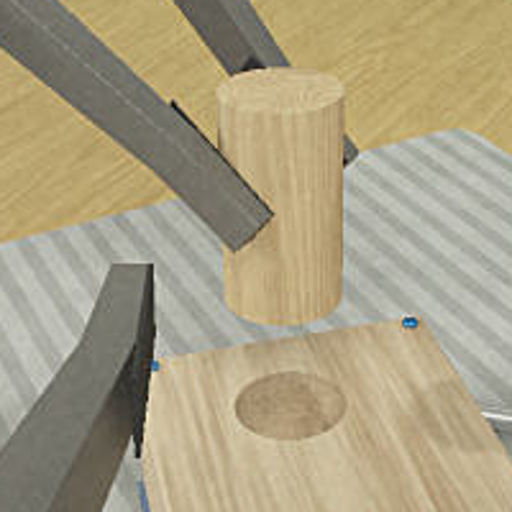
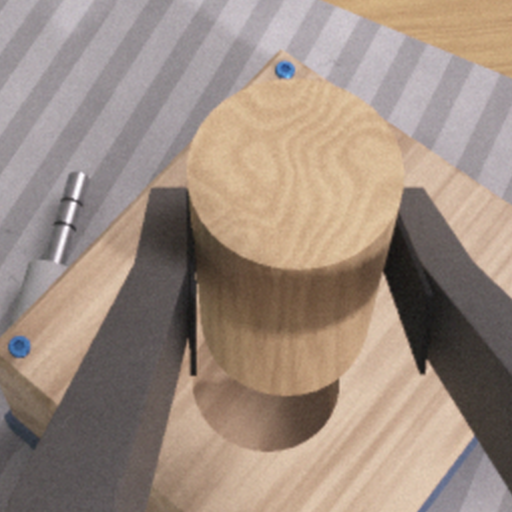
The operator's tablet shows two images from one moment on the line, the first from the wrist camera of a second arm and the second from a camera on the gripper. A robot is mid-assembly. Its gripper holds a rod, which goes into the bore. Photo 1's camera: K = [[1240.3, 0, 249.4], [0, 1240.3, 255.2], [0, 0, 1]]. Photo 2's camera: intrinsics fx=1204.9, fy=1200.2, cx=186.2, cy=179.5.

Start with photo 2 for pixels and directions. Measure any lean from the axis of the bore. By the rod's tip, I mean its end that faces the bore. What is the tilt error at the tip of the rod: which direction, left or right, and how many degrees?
Right, 2°
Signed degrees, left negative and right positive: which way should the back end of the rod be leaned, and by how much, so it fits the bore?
+2°
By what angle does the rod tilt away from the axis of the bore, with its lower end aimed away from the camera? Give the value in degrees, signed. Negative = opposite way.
1
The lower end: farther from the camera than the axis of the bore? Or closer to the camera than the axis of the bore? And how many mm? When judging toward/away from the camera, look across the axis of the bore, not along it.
Farther, 0.4 mm
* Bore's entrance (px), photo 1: (290, 404)
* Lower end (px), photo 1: (283, 294)
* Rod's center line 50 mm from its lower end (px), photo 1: (280, 117)
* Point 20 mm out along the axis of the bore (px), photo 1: (288, 345)
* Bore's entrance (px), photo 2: (265, 378)
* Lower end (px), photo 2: (284, 314)
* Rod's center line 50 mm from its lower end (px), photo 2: (293, 192)
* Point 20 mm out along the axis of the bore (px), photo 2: (270, 346)
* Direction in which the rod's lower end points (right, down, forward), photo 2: [0.05, 0.46, 0.89]
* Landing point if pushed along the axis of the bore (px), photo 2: (272, 378)
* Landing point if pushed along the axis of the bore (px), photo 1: (287, 407)
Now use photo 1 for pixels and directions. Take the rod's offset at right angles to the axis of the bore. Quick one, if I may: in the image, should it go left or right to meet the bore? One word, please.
right
